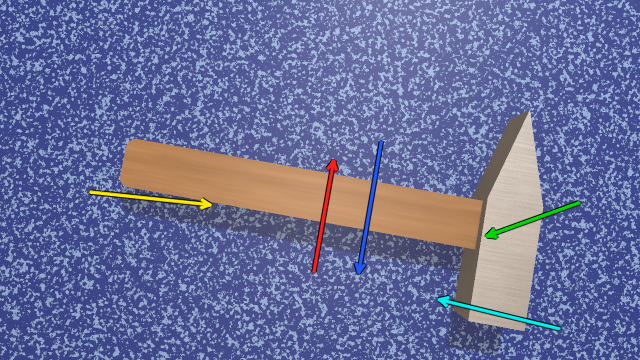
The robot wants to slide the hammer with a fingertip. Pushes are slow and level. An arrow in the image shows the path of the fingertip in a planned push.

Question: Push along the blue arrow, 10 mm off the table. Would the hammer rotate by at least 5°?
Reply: Yes.
